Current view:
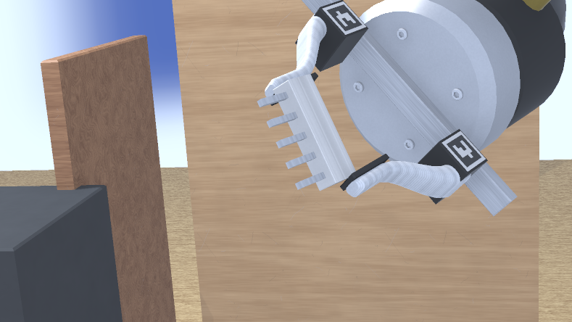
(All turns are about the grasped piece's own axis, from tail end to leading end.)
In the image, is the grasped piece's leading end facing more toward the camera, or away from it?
toward
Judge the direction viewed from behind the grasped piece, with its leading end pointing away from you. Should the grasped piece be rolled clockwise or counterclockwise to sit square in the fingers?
clockwise
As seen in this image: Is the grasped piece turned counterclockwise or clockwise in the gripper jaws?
clockwise
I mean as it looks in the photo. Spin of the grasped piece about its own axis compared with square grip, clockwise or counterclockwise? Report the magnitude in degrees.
clockwise, 16°
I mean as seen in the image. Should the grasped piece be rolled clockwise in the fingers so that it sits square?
no
